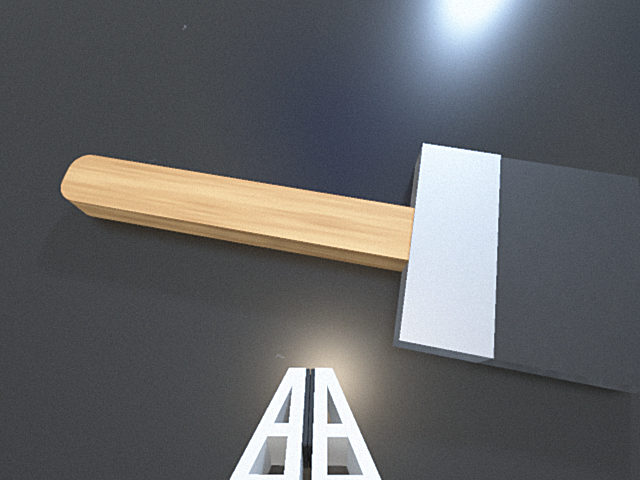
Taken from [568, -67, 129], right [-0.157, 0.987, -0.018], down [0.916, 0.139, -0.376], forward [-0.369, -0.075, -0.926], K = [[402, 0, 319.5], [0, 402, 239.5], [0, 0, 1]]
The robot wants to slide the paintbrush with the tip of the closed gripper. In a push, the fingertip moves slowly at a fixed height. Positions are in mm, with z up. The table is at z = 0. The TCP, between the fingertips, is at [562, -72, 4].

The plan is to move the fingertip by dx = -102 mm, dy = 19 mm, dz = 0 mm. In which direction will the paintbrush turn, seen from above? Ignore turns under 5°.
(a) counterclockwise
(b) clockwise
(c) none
b

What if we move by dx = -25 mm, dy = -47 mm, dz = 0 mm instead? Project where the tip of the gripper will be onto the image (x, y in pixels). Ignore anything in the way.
[179, 277]
